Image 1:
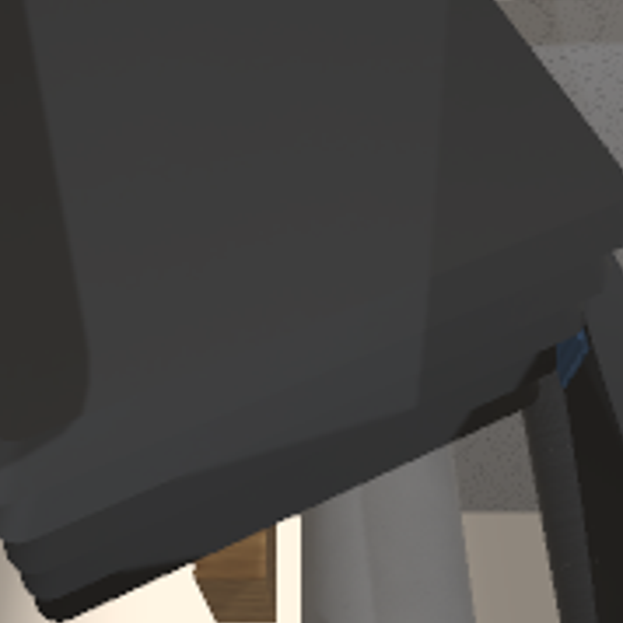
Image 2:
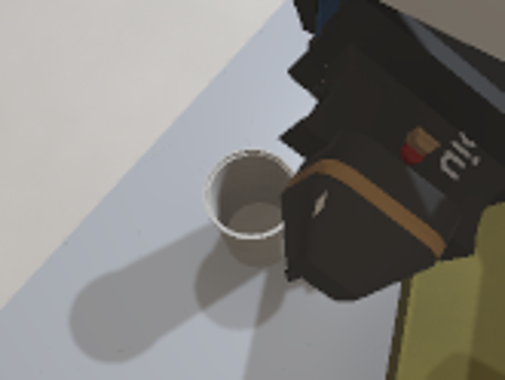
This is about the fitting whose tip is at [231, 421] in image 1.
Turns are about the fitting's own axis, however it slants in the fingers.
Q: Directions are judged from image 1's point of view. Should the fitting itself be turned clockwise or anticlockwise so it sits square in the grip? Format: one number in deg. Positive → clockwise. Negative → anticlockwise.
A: 22
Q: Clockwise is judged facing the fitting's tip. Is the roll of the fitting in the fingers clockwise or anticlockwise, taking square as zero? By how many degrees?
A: clockwise, 22°
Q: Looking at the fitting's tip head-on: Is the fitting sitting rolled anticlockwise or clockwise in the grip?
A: clockwise
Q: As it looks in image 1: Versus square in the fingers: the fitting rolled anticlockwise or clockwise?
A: anticlockwise
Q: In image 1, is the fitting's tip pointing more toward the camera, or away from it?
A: away
